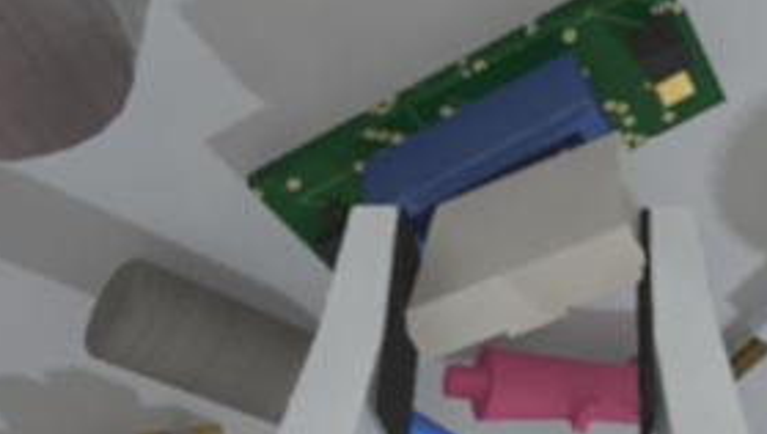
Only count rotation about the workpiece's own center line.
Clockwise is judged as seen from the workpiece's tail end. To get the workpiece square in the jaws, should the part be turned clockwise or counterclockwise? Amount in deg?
clockwise, 24 degrees
